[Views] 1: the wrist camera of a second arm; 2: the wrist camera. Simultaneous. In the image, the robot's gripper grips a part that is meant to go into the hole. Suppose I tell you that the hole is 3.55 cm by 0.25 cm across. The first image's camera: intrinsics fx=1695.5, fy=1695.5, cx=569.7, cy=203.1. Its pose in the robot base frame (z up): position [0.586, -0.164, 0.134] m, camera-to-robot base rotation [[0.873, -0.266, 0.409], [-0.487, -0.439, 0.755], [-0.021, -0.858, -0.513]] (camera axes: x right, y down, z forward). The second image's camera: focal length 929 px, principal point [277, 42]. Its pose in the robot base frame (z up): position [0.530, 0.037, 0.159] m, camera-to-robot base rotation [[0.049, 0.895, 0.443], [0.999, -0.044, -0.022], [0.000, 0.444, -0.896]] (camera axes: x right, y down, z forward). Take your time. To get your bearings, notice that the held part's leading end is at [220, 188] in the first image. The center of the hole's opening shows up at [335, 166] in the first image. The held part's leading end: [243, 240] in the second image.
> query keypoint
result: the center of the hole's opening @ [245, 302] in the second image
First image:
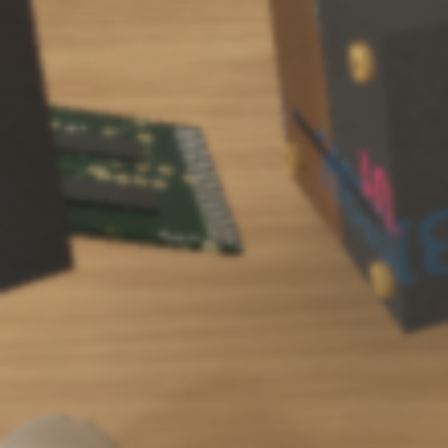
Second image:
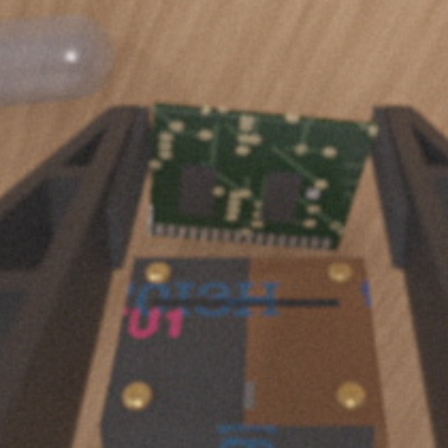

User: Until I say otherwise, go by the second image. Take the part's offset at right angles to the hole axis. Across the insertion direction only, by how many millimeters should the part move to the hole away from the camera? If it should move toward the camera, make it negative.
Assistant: +1.0 mm

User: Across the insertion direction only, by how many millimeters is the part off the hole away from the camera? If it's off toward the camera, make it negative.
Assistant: -1.0 mm

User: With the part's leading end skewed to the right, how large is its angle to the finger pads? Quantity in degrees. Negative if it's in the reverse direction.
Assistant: -7

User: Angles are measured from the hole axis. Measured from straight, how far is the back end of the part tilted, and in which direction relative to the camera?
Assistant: 21°, toward the camera

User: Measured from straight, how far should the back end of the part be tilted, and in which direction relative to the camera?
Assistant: 21°, away from the camera

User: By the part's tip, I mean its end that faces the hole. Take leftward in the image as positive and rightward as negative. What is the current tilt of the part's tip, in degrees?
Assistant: 6°

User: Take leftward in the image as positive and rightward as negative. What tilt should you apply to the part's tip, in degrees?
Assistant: -6°
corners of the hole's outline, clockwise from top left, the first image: [292, 104], [381, 218], [383, 236], [294, 120]
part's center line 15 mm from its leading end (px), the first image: [104, 172]
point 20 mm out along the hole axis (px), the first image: [189, 202]
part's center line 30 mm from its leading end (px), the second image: [261, 141]
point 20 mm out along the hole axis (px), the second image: [244, 217]
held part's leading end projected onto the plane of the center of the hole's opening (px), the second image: [245, 306]
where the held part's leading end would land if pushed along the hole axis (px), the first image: [334, 160]
